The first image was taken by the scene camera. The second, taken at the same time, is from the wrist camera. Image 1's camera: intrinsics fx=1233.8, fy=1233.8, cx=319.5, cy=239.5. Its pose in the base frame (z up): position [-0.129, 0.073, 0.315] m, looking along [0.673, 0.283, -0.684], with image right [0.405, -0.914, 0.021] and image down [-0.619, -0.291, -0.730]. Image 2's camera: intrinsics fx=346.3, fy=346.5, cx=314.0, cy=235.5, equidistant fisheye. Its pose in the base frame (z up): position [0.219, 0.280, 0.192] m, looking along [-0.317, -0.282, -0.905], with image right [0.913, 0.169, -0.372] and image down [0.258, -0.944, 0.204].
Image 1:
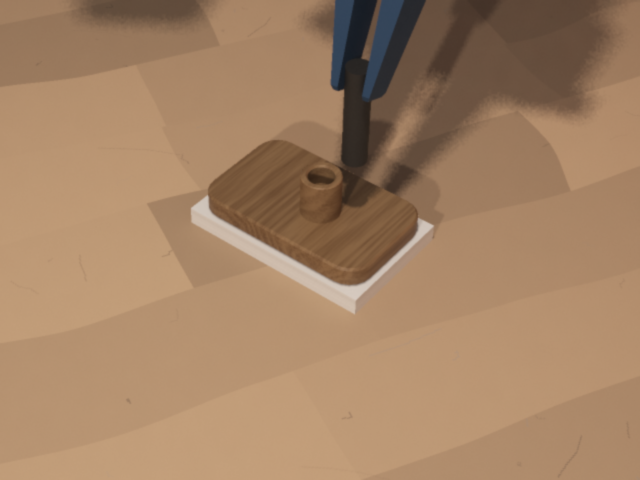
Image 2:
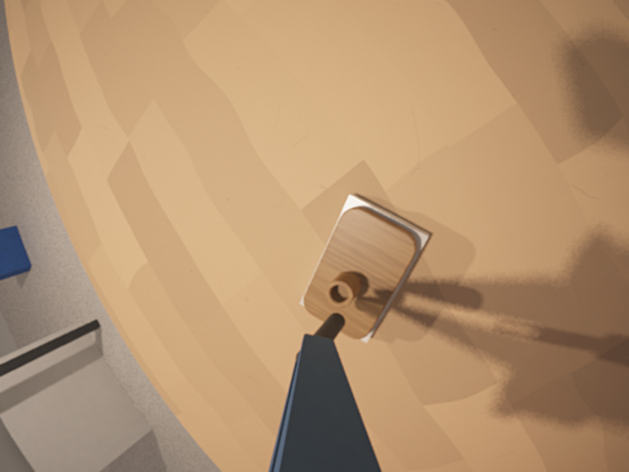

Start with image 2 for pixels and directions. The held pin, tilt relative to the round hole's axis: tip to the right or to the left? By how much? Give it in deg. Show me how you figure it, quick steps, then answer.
Tip at (336, 320)
10 mm back along its center line: (330, 329)
If it were straight, that would be at (330, 329)
The difference has a component of 0.2 px to the left
At about 1.97 px/mm, that's 0.2 / 1.97 = 0.1 mm
Its back end leans asin(0.1 / 10) = 1° that way, so its tip points to the right
Answer: 1 degree right
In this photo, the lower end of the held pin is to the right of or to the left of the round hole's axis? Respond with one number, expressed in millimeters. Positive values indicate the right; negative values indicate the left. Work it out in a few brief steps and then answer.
Tip at (336, 320), round hole at (338, 294)
Gap along the axis ≈ 8.3 mm
Pushed straight in, it lands at (341, 314)
Its miss has a component of 3.4 px to the right
Scale that way ≈ 1.83 px/mm
Offset = 3.4 / 1.83 = 1.9 mm
Answer: 1.9
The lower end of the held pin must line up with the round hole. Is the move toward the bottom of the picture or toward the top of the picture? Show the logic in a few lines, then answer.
Tip at (336, 320), round hole at (338, 294)
Gap along the axis ≈ 8.3 mm
Pushed straight in, it lands at (341, 314)
Its miss has a component of 19.4 px toward the bottom of the picture
Scale that way ≈ 1.73 px/mm
Offset = 19.4 / 1.73 = 11.2 mm
Answer: up
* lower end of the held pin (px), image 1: (354, 158)
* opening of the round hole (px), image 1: (321, 175)
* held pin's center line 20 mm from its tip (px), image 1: (356, 113)
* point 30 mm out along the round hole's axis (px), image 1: (323, 107)
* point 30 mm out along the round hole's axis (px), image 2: (318, 318)
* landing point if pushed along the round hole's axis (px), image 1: (353, 176)
